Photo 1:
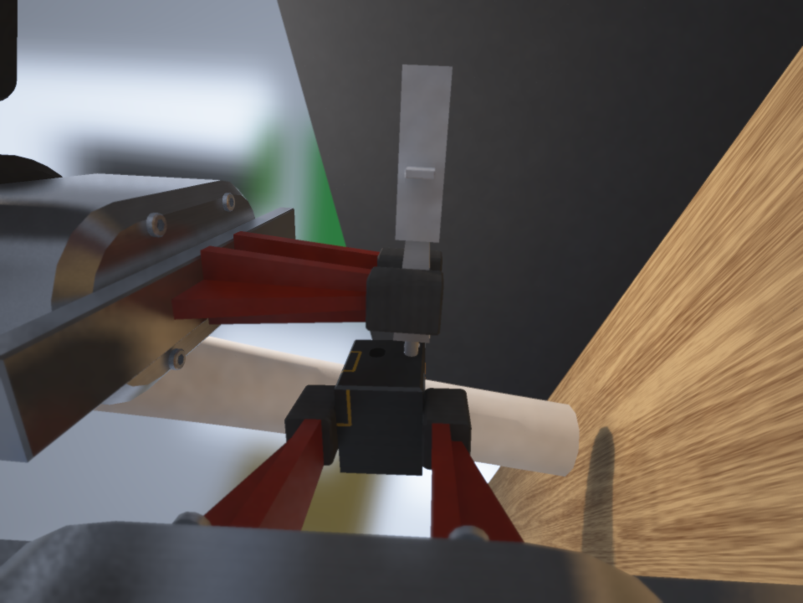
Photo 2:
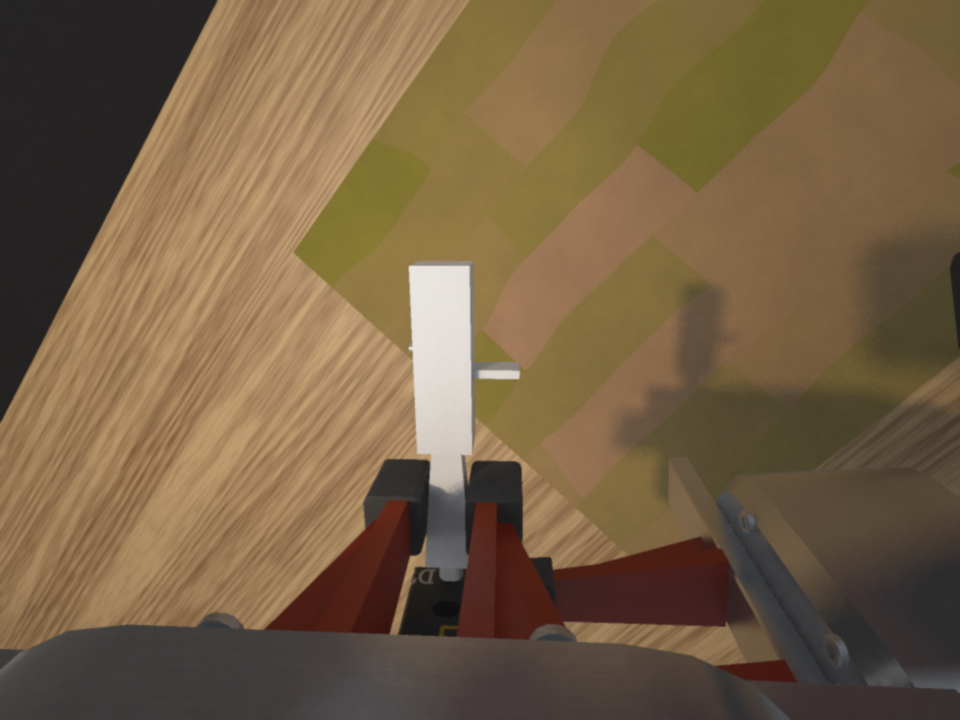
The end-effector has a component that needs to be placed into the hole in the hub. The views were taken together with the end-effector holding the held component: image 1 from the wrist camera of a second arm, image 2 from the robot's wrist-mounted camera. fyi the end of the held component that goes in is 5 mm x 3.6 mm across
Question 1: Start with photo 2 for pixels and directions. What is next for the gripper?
Tilt the component's tail end 3° toward the viewer, pivoting on its tip. Shift the component 1.4 mm to the left and 8.9 mm toward the viewer. Then guide it straight in.

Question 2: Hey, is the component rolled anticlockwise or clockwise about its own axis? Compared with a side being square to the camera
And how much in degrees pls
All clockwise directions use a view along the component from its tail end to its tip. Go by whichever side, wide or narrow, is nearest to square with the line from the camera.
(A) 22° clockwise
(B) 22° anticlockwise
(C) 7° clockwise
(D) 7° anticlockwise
C
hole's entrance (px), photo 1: (377, 352)
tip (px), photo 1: (411, 352)
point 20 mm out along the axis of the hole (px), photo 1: (374, 280)
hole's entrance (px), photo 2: (446, 608)
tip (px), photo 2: (451, 575)
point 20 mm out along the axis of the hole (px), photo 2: (441, 524)
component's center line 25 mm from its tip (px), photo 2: (448, 471)
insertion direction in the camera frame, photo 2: [0.03, 0.95, 0.32]
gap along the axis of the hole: 0.3 mm
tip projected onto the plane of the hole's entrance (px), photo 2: (451, 576)
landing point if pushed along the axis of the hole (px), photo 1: (411, 353)

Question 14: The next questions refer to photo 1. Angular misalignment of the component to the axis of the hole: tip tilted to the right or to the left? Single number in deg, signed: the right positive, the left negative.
-3

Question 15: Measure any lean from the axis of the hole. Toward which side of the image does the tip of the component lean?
Left

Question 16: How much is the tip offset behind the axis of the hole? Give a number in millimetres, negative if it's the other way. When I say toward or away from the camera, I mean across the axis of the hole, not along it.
-0.9
